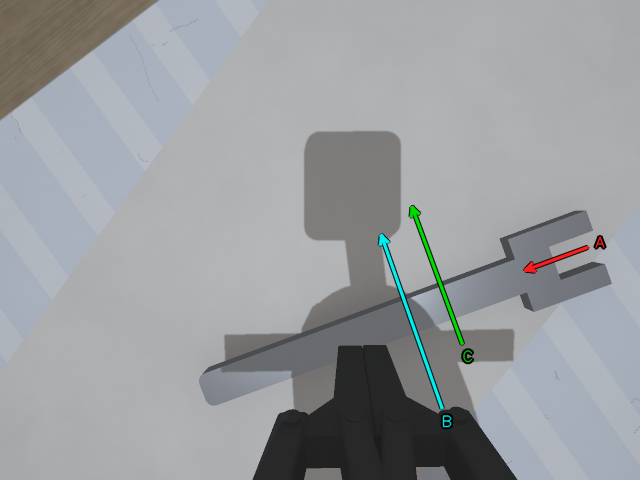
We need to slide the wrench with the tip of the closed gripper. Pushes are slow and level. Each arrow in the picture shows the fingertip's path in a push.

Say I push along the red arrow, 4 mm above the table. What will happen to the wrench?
It slides along with almost no turn.

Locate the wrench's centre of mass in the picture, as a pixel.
[413, 312]
